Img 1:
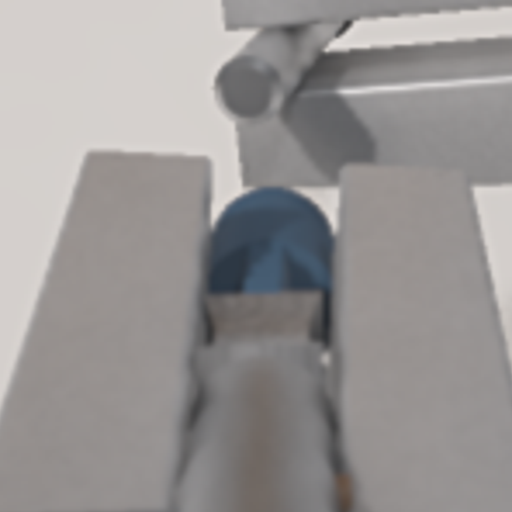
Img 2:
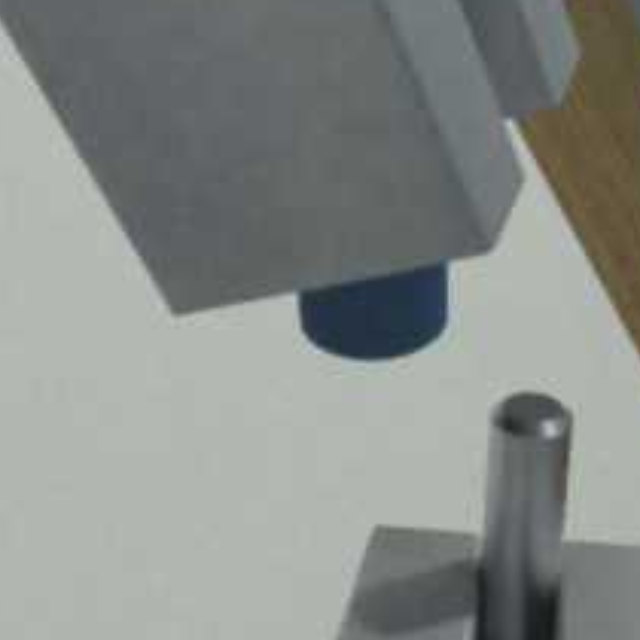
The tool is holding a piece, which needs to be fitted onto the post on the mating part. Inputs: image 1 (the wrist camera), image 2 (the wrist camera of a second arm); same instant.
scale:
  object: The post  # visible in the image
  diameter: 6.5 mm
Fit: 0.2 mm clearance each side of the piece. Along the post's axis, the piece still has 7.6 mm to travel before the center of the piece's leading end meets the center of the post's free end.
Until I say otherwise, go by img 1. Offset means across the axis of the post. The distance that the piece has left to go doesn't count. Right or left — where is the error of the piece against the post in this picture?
Right
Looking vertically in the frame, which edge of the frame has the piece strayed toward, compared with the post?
The bottom edge
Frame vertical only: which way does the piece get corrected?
Toward the top
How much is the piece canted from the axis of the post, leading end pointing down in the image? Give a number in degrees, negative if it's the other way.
-1
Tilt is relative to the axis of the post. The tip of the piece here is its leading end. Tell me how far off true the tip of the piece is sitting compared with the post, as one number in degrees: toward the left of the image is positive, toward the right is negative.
9°
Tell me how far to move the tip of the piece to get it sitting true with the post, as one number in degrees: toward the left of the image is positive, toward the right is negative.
-9°
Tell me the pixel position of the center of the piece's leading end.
(272, 247)
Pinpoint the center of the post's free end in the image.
(246, 92)
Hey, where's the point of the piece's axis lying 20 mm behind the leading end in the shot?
(267, 334)
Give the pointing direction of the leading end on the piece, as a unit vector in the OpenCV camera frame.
[0.01, -0.09, 1.00]
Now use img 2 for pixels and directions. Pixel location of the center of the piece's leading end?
(374, 319)
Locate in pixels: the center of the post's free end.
(532, 406)
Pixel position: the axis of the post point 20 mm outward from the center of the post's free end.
(550, 161)
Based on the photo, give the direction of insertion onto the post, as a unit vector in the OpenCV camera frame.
[-0.05, 0.90, 0.43]
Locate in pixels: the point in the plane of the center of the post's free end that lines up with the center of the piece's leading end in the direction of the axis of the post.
(372, 410)
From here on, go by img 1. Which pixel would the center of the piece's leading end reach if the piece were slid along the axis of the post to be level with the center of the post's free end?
(287, 222)
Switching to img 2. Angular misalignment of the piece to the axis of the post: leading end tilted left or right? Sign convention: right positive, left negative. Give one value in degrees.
2
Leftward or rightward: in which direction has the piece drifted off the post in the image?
Leftward
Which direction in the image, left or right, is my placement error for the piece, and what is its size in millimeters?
Left, 12 mm
